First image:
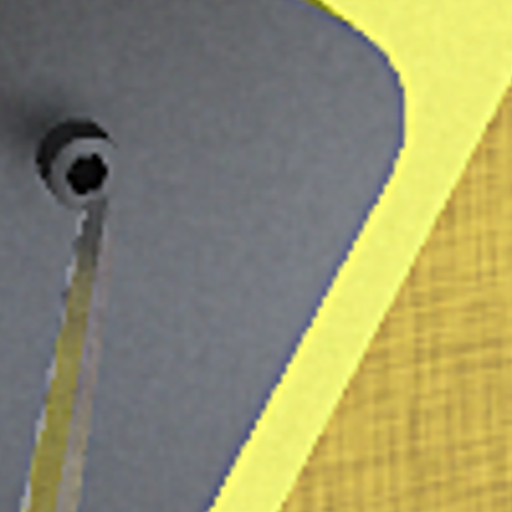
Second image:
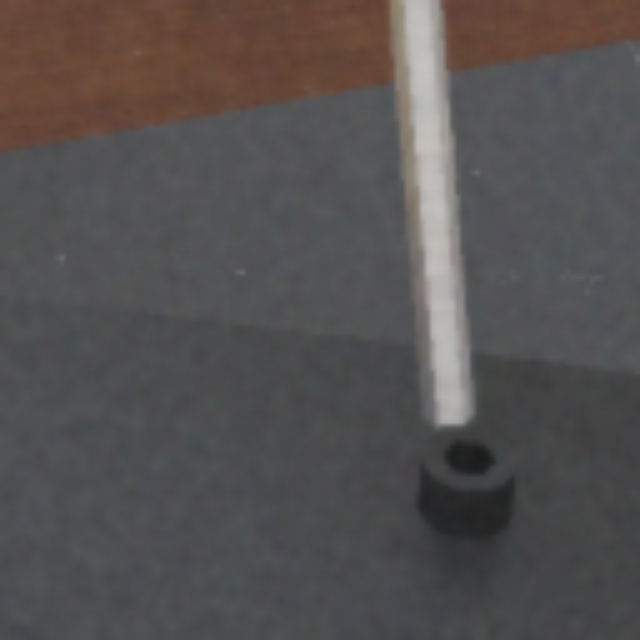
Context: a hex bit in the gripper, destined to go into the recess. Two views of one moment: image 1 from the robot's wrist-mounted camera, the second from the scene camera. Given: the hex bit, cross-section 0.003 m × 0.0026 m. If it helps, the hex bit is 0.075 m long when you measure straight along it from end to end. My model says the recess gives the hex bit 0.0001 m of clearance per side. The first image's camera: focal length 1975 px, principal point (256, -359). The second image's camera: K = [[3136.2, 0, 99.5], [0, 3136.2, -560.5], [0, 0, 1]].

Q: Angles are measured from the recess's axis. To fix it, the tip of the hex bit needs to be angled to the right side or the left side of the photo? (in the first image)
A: It needs to be angled to the left side.

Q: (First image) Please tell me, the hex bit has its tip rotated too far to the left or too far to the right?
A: Too far to the right.

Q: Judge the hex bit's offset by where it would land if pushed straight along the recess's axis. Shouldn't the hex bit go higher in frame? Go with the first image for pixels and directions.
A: Yes

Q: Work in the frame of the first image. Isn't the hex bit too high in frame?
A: No
